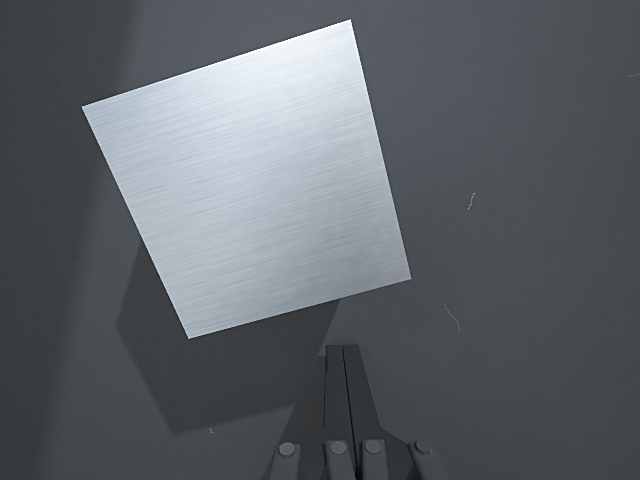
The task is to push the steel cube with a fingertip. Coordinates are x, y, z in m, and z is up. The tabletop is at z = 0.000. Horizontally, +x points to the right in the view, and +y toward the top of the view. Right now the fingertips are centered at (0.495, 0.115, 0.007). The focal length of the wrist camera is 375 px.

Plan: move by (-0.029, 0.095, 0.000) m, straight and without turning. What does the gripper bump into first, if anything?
The steel cube

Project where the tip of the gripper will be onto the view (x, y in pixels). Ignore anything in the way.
(267, 141)

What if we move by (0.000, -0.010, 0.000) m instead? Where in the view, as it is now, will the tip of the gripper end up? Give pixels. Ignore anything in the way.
(341, 377)
